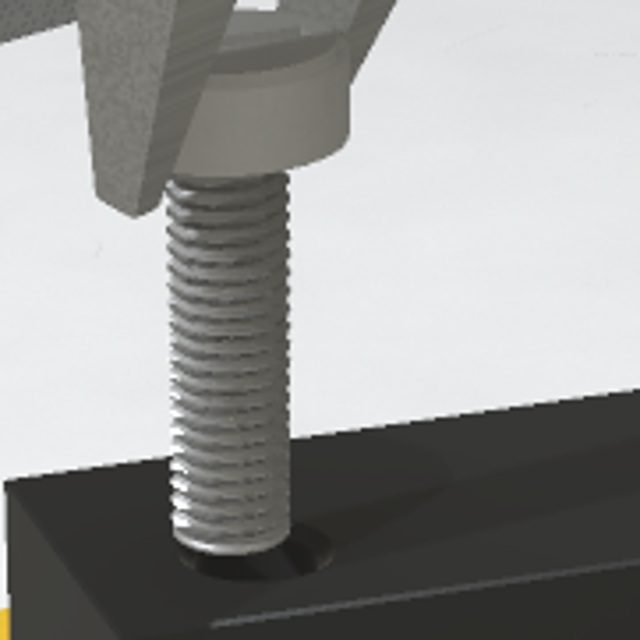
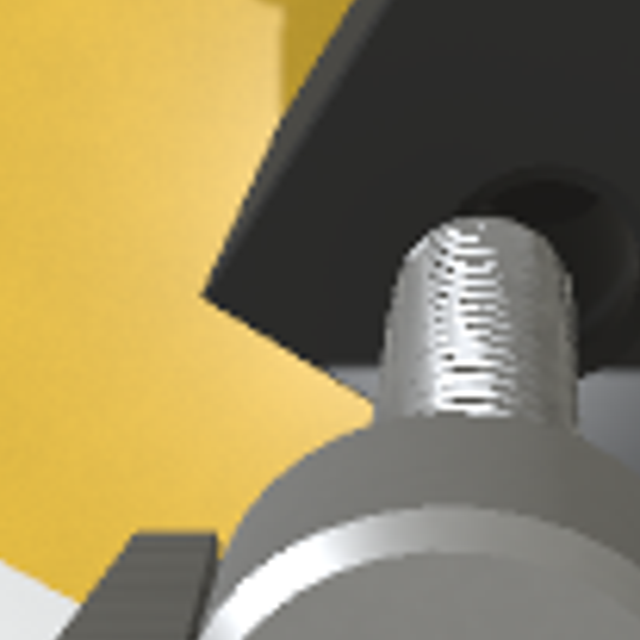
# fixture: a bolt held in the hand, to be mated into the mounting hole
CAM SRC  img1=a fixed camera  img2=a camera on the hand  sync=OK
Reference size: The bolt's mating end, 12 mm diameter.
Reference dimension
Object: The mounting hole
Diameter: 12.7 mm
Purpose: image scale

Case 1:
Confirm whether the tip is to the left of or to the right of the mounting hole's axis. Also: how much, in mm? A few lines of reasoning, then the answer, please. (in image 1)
Tip at (231, 532), mounting hole at (256, 549)
Gap along the axis ≈ 3.5 mm
Pushed straight in, it lands at (231, 563)
Its miss has a component of 24.8 px left
Scale that way ≈ 10.1 px/mm
Offset = 24.8 / 10.1 = 2.5 mm
Final answer: 2.5 mm left
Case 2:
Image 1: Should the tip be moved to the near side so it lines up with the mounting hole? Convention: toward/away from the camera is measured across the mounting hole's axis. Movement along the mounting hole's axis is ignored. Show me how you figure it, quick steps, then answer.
Image 1: tip at (231, 532), mounting hole at (256, 549)
Image 2: tip at (484, 298), mounting hole at (546, 278)
Let g be the gap along the axis, d the offset away from image 1's camera, and s the offset to the right in image 1
s ≈ -2.5 mm
In image 1 it looks 1.7 mm out along the axis: 0.91 g + 0.42 d = 1.7
In image 2 it looks -4.2 mm across the axis (right is positive): 0.82 d + 0.57 s = -4.2
Solving: g = 3.4 mm, d = -3.4 mm
Final answer: no
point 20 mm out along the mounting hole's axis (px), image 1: (255, 367)
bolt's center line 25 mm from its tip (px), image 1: (229, 300)
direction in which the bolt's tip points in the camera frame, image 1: [0.10, 0.91, 0.41]
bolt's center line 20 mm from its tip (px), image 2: (475, 429)
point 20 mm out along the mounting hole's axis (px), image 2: (549, 402)
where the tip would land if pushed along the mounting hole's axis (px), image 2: (485, 279)
